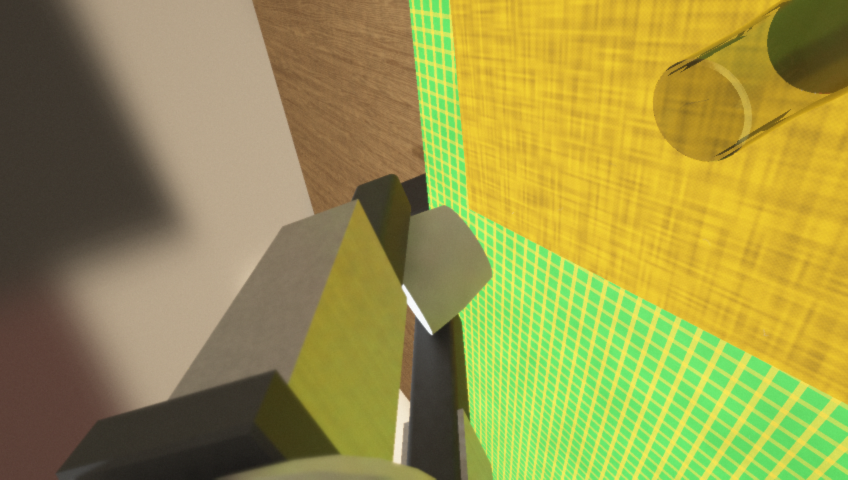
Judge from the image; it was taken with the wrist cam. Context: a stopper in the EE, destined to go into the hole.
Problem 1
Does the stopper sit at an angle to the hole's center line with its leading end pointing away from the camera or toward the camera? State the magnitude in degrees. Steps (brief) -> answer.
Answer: If it were straight, the stopper would be seen about 75° from end-on
It's seen about 76° from end-on
Its rear end leans 76 - 75 = 1° away from the camera, so its leading end points toward the camera
Final answer: Toward, 1°

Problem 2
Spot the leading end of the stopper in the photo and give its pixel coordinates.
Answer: (465,242)

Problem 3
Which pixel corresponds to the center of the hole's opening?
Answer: (696,113)

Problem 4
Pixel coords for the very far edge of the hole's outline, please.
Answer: (664,131)

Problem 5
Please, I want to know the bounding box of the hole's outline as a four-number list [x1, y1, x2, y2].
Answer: [656, 65, 744, 156]

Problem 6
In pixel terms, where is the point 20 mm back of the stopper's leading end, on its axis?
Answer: (408,280)

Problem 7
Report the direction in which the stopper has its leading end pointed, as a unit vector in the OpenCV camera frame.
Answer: [0.83, -0.54, 0.16]

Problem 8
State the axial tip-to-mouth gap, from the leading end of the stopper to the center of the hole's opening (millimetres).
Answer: 89.0 mm

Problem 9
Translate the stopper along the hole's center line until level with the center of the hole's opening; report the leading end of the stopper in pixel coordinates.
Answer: (693,112)

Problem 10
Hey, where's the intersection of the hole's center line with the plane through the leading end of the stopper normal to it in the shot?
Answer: (467,243)
